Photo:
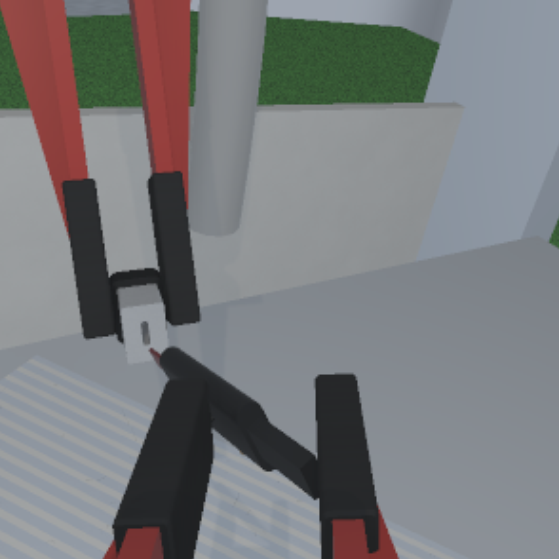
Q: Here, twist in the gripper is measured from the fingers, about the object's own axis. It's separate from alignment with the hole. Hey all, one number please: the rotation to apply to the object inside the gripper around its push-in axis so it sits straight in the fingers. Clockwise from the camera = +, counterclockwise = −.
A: 22°
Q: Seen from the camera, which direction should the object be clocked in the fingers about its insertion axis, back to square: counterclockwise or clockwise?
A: clockwise
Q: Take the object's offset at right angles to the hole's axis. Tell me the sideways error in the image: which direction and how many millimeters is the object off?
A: Right, 0.7 mm
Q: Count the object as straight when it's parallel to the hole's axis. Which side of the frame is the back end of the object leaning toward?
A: Right
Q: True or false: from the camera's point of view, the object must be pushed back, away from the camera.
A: False
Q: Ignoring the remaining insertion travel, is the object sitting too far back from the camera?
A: Yes.
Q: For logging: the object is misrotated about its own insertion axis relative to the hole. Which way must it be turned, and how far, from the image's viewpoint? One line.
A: clockwise 21 degrees
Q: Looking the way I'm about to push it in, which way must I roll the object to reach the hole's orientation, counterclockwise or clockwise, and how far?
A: Clockwise, 21°.
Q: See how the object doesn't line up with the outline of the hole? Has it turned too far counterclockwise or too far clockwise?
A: counterclockwise
